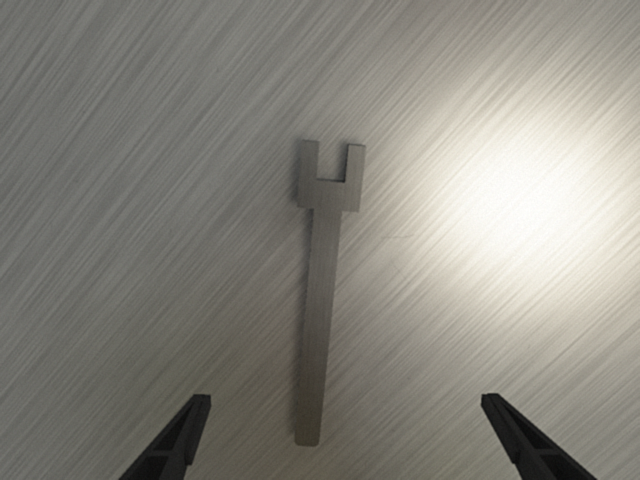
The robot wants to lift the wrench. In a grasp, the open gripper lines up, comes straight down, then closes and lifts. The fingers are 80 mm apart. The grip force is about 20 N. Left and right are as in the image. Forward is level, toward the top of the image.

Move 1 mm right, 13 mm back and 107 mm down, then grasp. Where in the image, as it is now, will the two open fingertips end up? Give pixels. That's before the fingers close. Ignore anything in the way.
[254, 302] and [413, 302]

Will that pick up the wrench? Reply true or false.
false
